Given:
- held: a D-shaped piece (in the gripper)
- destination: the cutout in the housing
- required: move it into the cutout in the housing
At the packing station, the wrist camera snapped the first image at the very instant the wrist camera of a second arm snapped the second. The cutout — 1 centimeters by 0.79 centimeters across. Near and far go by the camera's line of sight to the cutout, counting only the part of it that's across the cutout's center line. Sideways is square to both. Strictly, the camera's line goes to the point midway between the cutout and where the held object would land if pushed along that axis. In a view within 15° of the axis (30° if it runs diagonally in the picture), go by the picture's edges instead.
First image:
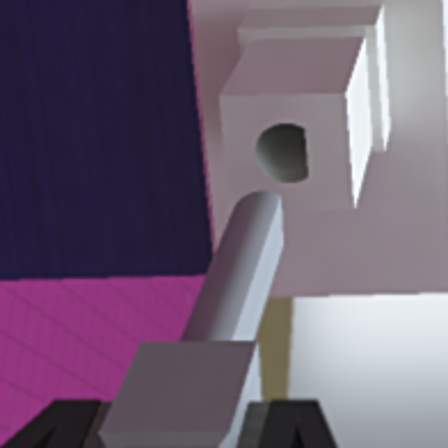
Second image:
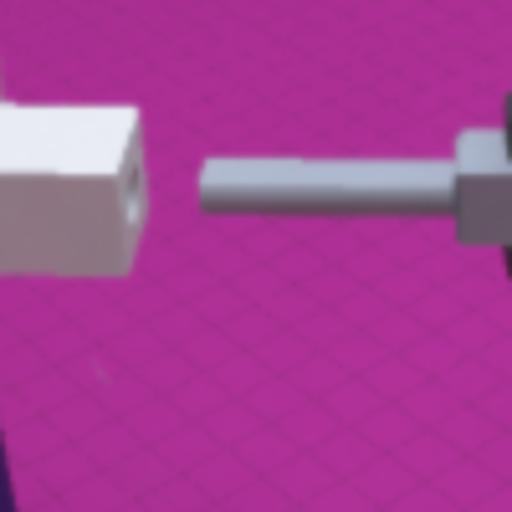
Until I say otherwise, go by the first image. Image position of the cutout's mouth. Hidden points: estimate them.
[287, 153]
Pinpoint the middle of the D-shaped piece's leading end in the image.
[263, 220]
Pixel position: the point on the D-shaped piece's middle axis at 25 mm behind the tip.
[230, 314]
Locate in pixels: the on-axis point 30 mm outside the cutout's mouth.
[247, 254]
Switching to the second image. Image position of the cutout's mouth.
[132, 192]
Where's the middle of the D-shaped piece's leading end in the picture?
[204, 185]
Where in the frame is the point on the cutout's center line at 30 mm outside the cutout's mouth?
[320, 197]
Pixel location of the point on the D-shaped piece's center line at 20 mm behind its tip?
[328, 187]
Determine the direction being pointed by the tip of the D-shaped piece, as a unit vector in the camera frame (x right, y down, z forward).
[-1.00, -0.01, -0.02]
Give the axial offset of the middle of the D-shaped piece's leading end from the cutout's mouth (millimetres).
11
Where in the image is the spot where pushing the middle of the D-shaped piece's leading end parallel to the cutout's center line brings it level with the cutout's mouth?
[140, 184]
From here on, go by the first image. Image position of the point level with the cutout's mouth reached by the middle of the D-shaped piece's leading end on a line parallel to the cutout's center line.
[276, 187]
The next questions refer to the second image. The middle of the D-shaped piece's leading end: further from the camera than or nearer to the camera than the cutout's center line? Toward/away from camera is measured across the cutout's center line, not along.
further
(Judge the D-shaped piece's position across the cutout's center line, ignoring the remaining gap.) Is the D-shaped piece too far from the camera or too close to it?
Too far from the camera, by 6 mm.
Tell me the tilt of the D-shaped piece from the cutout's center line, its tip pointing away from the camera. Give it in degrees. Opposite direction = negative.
1
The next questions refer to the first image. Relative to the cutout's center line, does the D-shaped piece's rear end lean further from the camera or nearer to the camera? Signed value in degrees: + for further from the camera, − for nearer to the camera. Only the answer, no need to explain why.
-1
